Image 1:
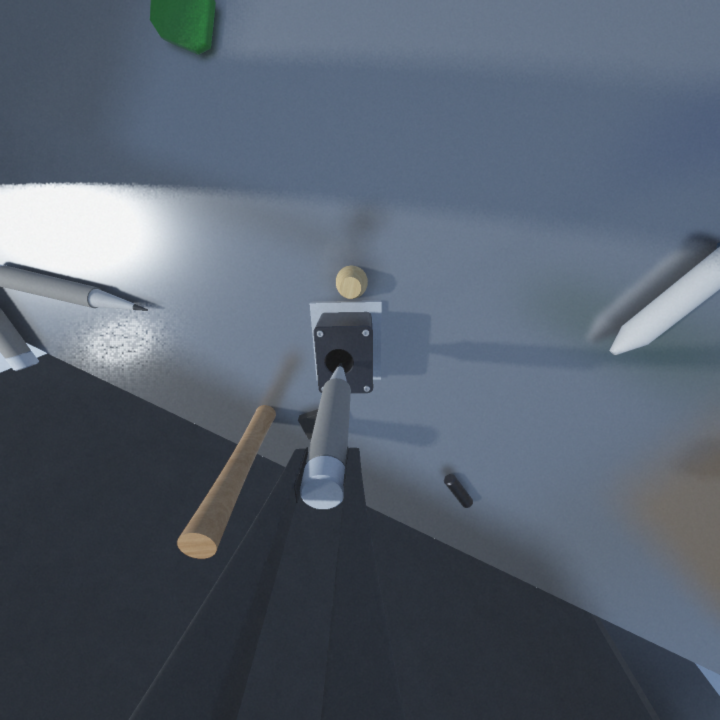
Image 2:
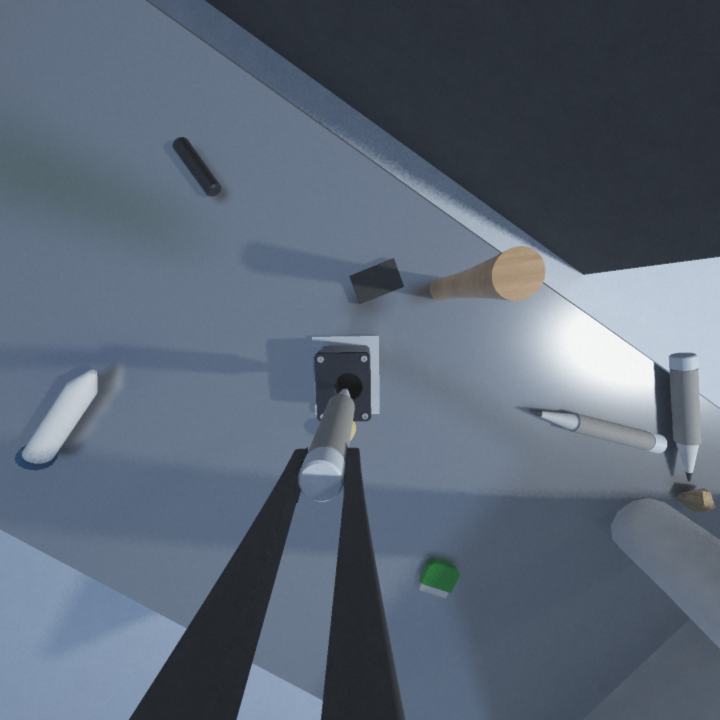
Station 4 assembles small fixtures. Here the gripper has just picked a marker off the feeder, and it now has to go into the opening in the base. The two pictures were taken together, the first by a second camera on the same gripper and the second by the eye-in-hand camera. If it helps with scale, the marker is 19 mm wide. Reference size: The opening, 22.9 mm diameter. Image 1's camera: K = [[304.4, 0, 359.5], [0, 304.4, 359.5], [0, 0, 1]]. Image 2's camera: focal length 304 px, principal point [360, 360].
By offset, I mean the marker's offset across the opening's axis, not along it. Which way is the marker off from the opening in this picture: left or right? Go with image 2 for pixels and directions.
left
